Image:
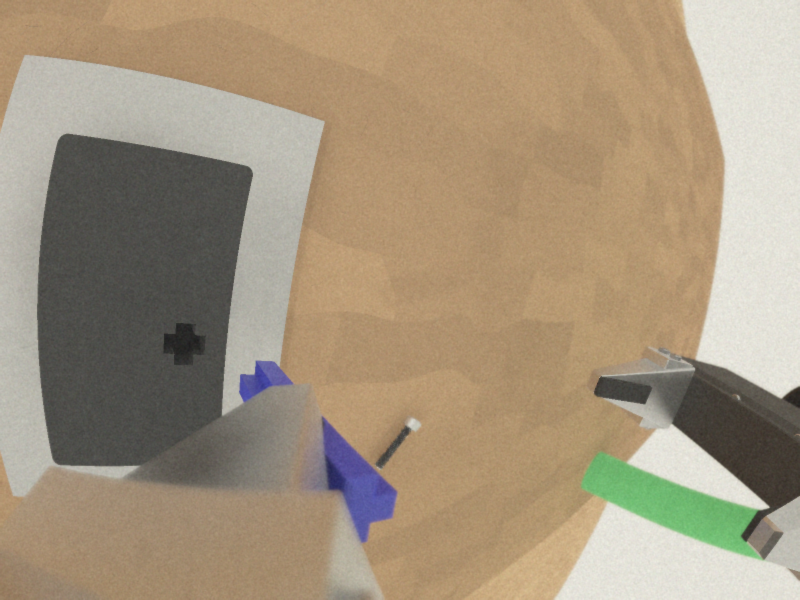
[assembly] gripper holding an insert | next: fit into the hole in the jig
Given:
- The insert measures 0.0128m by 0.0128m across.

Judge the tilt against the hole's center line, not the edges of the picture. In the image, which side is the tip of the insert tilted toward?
Right
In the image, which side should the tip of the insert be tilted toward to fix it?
Left
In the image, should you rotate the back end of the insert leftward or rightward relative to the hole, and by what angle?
Rightward, 3°
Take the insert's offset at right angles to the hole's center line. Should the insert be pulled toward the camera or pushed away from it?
pulled
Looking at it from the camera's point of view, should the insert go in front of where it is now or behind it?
front
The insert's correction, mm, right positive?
-14.7 mm
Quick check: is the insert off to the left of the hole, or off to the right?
It's off to the right.
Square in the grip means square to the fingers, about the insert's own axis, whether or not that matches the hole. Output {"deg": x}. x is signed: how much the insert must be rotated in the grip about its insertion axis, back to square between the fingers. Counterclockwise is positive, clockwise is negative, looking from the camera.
{"deg": 24}
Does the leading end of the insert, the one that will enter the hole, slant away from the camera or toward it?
away
